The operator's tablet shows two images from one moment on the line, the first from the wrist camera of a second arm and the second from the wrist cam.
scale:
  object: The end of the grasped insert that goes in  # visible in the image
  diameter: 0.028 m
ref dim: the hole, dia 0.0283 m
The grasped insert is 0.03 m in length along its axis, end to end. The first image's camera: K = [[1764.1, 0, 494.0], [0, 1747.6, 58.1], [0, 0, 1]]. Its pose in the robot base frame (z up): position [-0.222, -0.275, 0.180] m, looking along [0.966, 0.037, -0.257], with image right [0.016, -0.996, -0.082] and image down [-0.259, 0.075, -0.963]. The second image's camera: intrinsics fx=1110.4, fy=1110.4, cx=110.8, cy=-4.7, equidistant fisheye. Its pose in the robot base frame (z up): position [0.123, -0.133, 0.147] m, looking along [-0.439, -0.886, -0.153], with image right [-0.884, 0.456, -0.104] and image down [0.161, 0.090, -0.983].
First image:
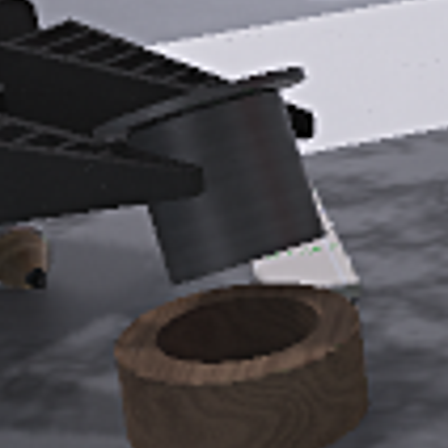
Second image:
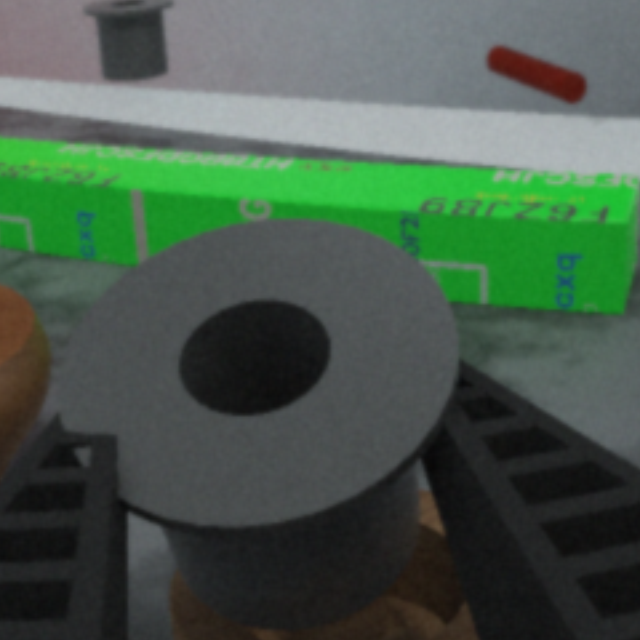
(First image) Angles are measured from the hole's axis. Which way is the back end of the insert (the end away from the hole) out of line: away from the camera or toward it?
Away from the camera

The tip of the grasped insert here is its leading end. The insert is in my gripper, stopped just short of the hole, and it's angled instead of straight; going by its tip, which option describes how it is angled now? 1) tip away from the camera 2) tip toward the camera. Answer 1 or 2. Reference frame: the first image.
2

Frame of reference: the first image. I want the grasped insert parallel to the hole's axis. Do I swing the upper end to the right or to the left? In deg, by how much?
right, 10 degrees

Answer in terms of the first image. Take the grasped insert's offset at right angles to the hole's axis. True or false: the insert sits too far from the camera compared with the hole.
True
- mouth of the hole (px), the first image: (237, 328)
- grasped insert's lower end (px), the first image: (249, 260)
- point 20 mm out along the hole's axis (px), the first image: (223, 220)
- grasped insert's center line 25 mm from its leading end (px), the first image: (206, 125)
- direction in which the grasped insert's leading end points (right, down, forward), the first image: [0.31, 0.95, -0.05]
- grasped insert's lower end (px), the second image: (295, 522)
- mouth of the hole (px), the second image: (348, 580)
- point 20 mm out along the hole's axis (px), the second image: (347, 441)
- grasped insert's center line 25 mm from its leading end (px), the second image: (262, 386)
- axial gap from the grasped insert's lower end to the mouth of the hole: 10.2 mm
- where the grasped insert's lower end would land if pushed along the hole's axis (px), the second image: (297, 589)
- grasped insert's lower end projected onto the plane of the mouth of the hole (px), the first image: (256, 314)
